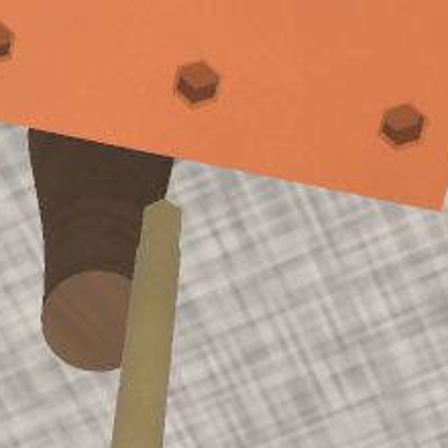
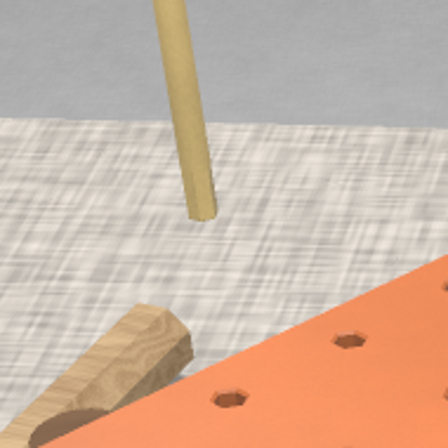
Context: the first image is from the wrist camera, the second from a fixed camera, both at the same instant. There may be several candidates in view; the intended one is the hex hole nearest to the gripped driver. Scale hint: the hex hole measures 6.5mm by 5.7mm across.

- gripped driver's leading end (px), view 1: (162, 216)
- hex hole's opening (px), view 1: (197, 84)
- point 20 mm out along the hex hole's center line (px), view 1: (190, 133)
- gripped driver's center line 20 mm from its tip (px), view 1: (153, 295)
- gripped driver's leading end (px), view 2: (203, 216)
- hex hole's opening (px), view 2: (229, 397)
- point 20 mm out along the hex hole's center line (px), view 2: (223, 306)
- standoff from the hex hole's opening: 36 mm
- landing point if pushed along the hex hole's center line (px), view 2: (216, 384)
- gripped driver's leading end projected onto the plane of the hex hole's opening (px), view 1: (178, 118)

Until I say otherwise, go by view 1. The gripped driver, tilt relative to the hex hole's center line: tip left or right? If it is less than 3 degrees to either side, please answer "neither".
neither

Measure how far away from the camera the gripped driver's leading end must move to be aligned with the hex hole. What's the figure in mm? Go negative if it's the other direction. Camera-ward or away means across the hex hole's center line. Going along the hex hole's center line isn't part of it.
-6

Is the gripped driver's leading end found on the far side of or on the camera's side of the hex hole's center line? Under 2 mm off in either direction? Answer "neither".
far side

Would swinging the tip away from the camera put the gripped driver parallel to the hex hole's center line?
yes

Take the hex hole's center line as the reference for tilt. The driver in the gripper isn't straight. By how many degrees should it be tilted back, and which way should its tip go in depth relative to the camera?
5°, tip away from the camera

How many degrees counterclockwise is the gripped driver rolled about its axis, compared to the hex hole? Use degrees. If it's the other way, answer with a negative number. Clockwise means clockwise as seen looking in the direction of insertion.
+9

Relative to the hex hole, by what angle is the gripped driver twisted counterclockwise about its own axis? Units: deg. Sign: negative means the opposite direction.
+9

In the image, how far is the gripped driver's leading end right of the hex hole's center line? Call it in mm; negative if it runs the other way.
-2

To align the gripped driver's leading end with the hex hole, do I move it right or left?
right

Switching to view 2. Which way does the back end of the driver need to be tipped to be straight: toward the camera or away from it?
The back end needs to be tipped toward the camera.

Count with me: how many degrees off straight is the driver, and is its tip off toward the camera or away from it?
3 degrees, toward the camera.

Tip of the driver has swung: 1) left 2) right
2
